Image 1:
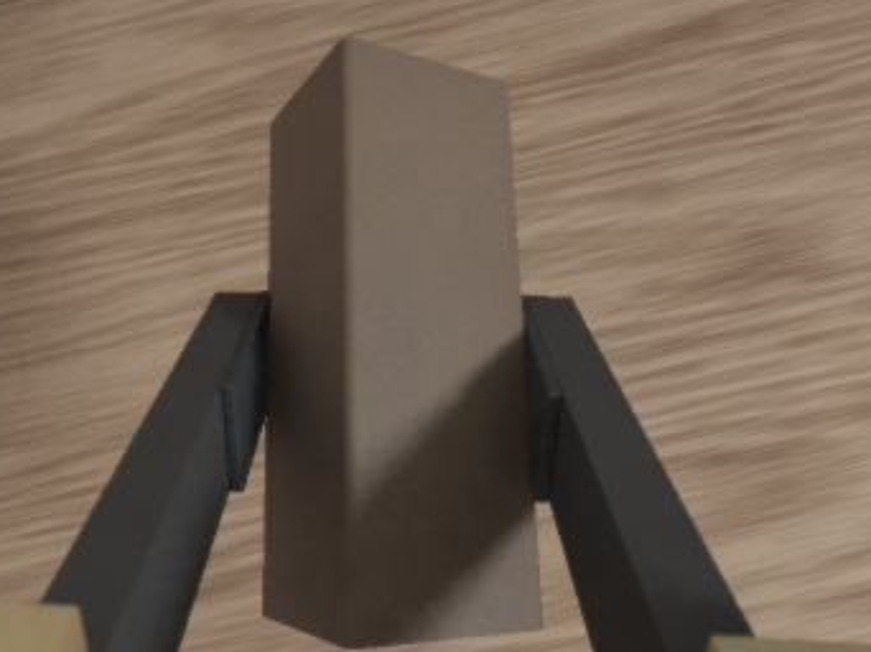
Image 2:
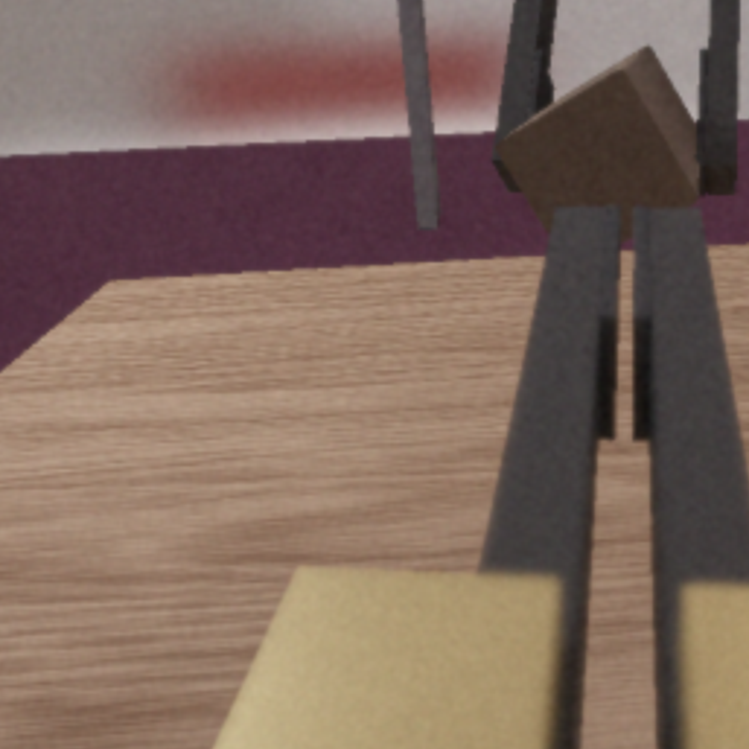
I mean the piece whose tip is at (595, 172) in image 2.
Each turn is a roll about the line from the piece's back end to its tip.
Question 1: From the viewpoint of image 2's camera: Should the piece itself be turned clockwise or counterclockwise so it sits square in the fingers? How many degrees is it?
30 deg clockwise
